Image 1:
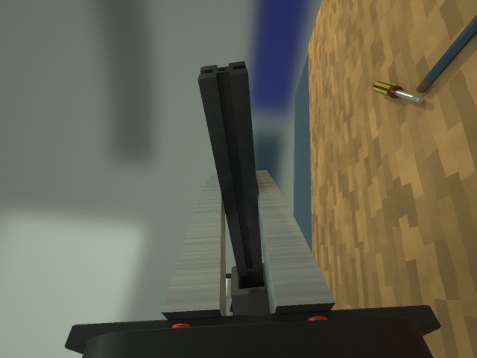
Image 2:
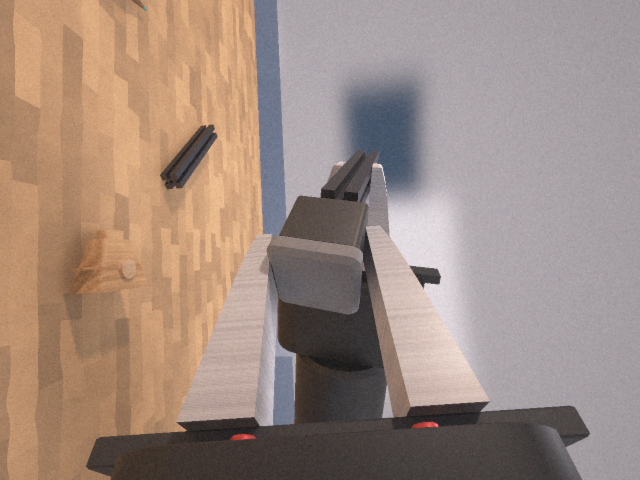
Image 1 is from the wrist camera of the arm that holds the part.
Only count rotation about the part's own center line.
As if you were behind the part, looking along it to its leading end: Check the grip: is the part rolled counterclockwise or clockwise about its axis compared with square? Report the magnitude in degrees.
Counterclockwise, 1°
